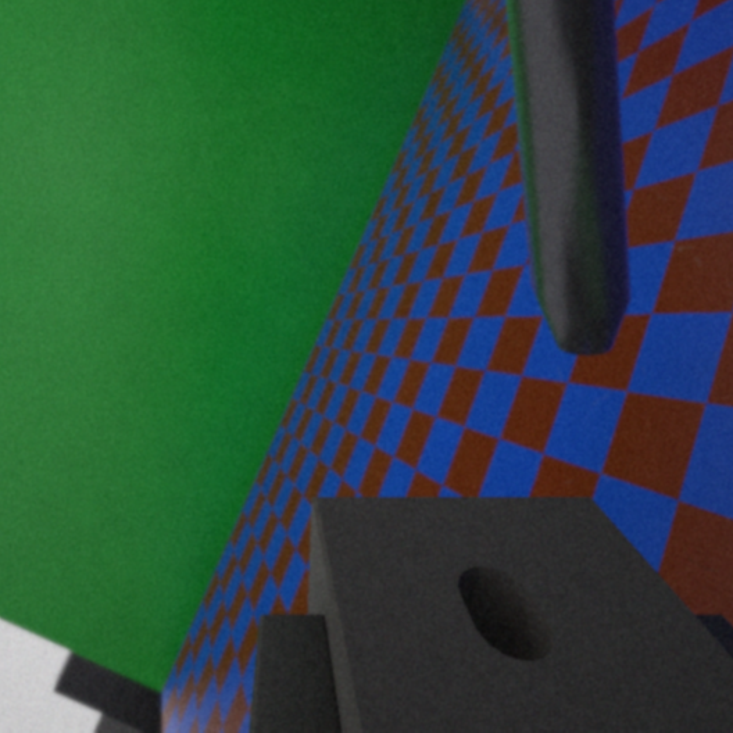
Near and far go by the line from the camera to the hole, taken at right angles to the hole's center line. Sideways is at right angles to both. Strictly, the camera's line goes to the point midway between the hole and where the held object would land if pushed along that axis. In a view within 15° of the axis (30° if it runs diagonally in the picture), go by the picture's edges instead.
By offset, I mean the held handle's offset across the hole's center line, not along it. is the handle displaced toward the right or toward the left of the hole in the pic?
toward the right

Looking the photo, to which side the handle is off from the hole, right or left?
Right

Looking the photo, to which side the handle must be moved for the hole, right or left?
Left

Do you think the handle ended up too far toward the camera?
Yes

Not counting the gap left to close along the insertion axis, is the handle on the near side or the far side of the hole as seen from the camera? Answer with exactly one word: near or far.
near

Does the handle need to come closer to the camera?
No.

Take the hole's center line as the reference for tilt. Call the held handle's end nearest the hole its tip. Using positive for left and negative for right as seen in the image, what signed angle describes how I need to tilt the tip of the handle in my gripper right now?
10.1°

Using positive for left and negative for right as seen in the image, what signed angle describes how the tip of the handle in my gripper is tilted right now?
-10.1°

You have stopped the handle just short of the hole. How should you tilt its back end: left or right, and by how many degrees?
Right, 10.1°

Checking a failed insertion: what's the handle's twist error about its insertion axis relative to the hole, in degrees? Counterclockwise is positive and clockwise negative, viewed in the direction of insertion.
-20.1°
